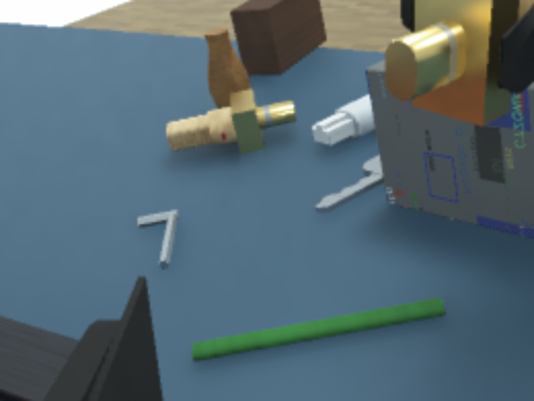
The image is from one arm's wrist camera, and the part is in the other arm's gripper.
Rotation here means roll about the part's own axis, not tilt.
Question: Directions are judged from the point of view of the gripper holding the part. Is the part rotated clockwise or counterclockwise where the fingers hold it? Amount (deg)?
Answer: 18° clockwise
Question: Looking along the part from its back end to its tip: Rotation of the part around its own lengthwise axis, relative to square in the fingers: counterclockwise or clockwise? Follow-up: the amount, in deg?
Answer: 18° clockwise
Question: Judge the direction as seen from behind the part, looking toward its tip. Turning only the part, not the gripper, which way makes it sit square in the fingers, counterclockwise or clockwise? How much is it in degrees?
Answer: 18° counterclockwise
